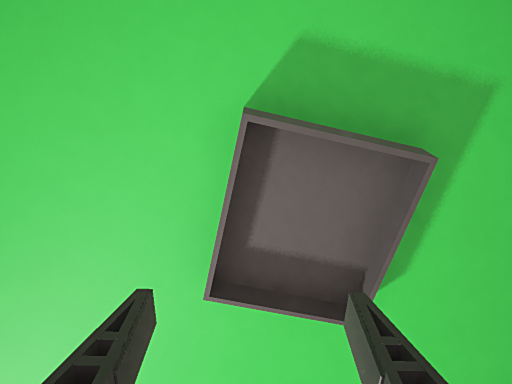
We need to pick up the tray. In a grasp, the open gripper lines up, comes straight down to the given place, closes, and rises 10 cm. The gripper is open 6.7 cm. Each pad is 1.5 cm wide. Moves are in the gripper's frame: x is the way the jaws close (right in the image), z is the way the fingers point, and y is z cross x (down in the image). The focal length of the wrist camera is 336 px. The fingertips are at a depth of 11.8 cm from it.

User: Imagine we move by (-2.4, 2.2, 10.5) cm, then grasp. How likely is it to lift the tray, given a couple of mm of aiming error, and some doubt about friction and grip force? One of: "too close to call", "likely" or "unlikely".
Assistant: too close to call

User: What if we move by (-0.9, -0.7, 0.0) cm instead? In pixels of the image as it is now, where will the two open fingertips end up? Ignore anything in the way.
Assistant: (126, 289) and (321, 293)

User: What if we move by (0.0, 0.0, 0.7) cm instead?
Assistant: (160, 292) and (341, 295)
